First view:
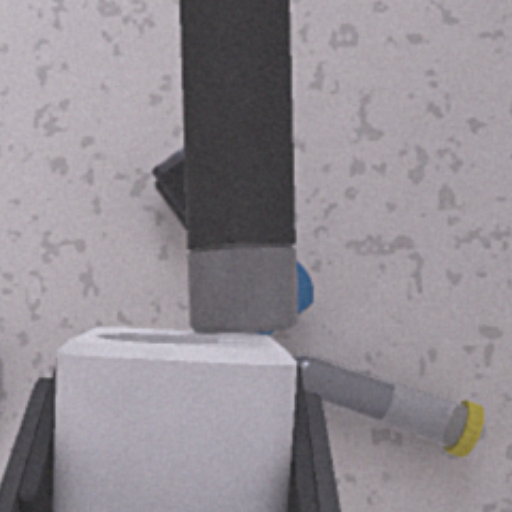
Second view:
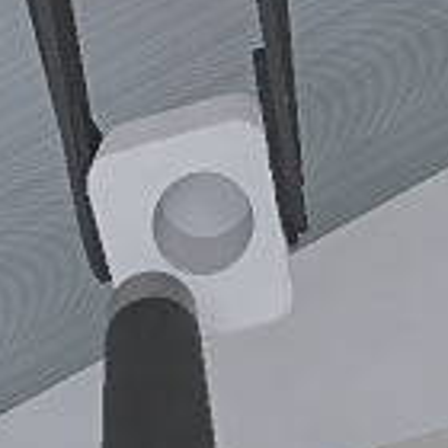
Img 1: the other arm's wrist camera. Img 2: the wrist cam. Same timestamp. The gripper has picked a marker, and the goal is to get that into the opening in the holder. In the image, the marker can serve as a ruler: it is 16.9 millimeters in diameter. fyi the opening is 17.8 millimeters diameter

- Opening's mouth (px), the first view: x=158, y=338
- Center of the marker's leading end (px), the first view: x=243, y=330
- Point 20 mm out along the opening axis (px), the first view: x=165, y=196
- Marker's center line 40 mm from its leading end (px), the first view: x=236, y=73
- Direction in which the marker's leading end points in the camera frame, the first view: [0.04, 1.00, 0.05]
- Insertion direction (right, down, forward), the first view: [-0.04, 0.99, 0.10]
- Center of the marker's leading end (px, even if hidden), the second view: x=151, y=314
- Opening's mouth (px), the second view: x=202, y=224
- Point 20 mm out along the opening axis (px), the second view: x=198, y=263
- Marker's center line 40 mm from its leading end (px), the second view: x=156, y=413
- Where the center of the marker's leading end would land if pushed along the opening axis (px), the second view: x=151, y=312
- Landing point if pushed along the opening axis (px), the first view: x=243, y=335
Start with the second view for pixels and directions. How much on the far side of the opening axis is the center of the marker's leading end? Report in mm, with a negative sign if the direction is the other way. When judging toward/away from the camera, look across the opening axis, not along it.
+17
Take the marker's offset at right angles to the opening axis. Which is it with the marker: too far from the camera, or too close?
Too far from the camera, 17 mm.
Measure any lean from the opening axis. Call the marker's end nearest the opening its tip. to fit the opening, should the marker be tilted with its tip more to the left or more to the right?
right
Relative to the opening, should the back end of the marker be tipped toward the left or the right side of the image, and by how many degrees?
Toward the left side, 5 degrees
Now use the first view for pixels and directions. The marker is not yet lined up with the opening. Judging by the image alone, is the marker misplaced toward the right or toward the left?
Toward the right
